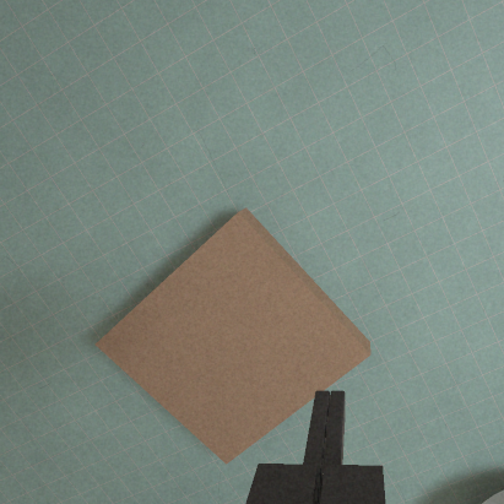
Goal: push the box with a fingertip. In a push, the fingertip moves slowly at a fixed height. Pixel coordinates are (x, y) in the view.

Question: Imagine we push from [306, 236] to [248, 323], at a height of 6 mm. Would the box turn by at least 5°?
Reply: No

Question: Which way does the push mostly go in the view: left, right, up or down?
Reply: down
